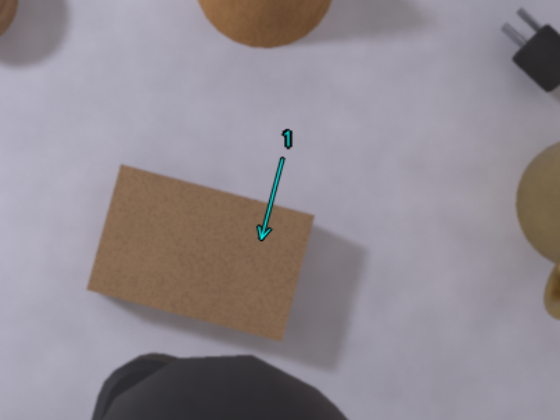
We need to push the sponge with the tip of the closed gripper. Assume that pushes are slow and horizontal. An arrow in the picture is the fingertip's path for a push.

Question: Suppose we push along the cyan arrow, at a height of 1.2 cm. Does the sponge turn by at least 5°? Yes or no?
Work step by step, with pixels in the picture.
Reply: The push goes from (282, 158) to (261, 238).
In the picture, it goes mostly down.
The center of mass is at (201, 254).
The push's line passes right of the center of mass.
Pushing down, right of the center of mass, turns it clockwise.
Answer: Yes
